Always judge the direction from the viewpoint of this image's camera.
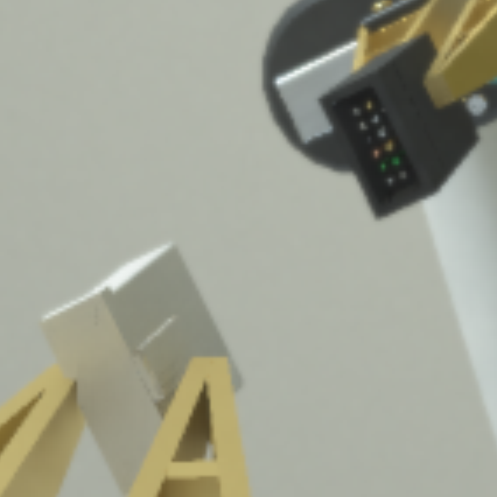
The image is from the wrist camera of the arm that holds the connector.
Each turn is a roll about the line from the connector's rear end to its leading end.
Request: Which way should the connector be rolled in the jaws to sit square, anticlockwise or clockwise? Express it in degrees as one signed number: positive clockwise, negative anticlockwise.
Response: 26
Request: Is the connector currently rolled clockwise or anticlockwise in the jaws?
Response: Anticlockwise
